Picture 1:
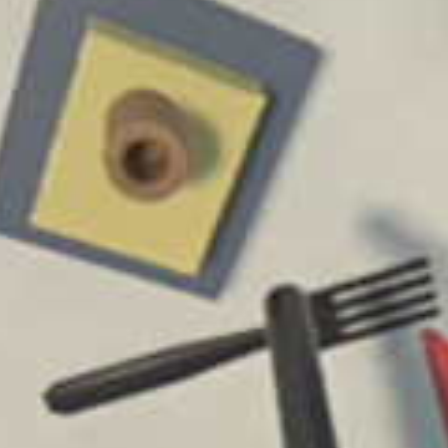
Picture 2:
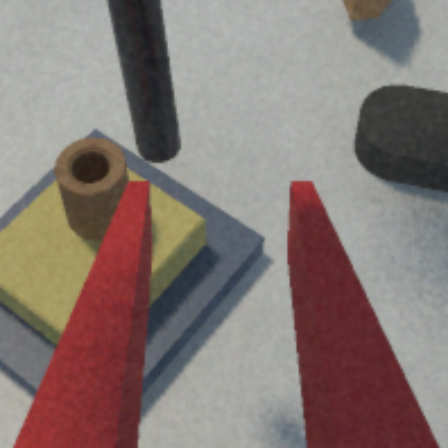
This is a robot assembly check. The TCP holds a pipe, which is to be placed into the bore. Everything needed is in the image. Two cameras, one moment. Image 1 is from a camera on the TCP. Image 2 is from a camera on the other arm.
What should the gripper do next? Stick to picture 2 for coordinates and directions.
Swing the pipe's rear end 2° right, pivoting on its tip. Move the pipe 0.016 m left and 0.024 m to the far side. Then push it straight in.
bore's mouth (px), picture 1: (146, 163)
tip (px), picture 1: (285, 304)
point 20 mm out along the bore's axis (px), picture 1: (149, 203)
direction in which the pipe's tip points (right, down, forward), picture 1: [-0.12, -0.60, 0.79]
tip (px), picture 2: (159, 145)
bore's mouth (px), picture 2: (90, 164)
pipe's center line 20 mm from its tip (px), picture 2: (147, 78)
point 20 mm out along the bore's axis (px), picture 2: (79, 113)
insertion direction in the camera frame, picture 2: [0.02, 0.60, 0.80]
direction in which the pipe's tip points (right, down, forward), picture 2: [0.06, 0.61, 0.79]
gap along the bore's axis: 0.035 m
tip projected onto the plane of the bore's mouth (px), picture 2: (168, 237)
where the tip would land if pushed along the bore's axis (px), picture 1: (265, 225)
